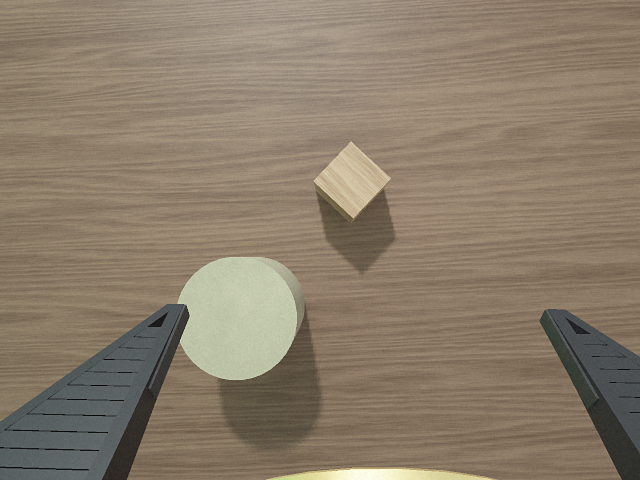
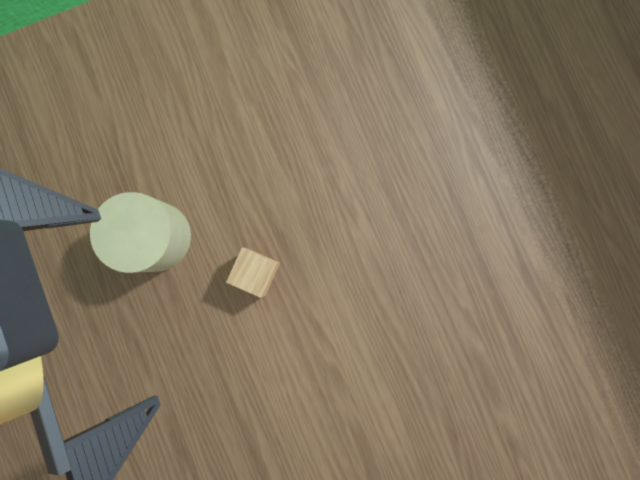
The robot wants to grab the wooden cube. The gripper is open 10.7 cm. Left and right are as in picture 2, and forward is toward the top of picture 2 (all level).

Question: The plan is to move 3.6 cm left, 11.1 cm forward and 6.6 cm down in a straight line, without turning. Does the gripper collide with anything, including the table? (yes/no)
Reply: no
